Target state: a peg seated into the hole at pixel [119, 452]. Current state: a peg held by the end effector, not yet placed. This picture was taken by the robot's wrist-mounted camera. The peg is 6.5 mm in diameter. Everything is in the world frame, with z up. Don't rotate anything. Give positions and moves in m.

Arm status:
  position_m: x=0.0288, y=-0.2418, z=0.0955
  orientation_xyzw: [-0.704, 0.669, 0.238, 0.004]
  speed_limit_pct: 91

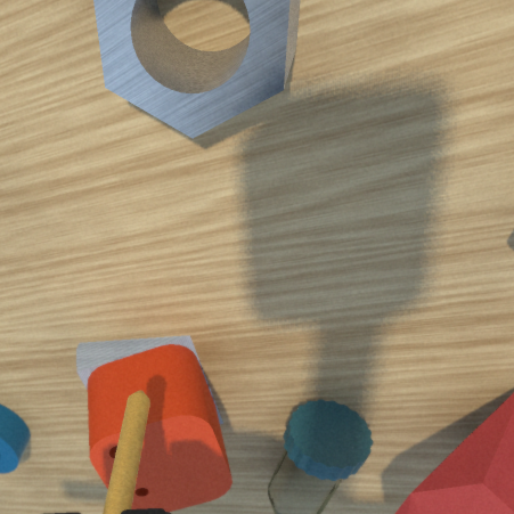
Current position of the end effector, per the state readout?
x=0.0288, y=-0.2418, z=0.0955
